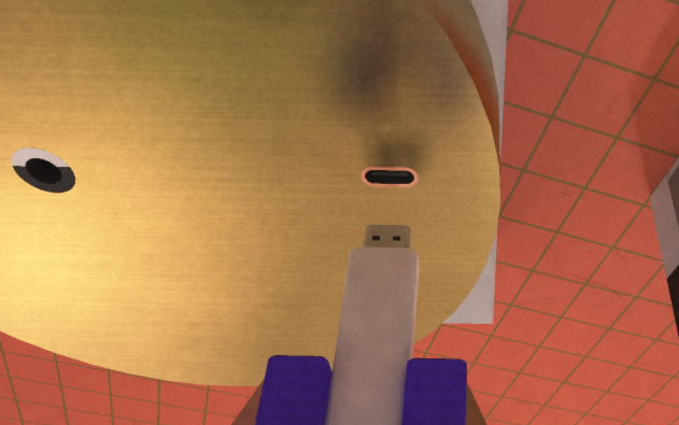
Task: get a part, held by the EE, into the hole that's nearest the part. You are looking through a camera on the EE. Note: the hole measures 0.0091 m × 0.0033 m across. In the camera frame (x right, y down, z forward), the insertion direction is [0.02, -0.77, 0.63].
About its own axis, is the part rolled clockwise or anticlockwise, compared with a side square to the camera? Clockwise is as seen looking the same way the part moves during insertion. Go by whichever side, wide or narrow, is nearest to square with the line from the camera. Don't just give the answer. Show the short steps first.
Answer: Across its leading end, its midline runs from (366, 227) to (410, 228)
Square to the camera, that would run from (366, 225) to (410, 230)
So it's rolled about 9° anticlockwise
=> Anticlockwise
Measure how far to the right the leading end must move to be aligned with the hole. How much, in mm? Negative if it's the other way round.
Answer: -1.1
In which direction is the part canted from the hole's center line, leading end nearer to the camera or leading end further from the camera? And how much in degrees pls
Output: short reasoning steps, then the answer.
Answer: Leading end at (388, 228)
30 mm back along its center line: (372, 374)
If it were straight, that would be at (370, 364)
The difference has a component of 10.1 px further from the camera
At about 3.47 px/mm, that's 10.1 / 3.47 = 2.9 mm
Its tail end leans asin(2.9 / 30) = 6° that way, so its leading end points nearer to the camera
=> Nearer, 6 degrees
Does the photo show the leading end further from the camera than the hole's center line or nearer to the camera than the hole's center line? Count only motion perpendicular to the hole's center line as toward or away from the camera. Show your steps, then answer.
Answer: Leading end at (388, 228), hole at (389, 176)
Gap along the axis ≈ 7.1 mm
Pushed straight in, it lands at (392, 201)
Its miss has a component of 23.8 px further from the camera
Scale that way ≈ 3.99 px/mm
Offset = 23.8 / 3.99 = 6.0 mm
=> Further
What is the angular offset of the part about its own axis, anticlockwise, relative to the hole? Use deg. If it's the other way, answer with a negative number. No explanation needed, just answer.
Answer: 0
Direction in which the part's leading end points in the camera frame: [0.02, -0.83, 0.55]
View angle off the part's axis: 51 degrees
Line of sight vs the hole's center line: 42 degrees
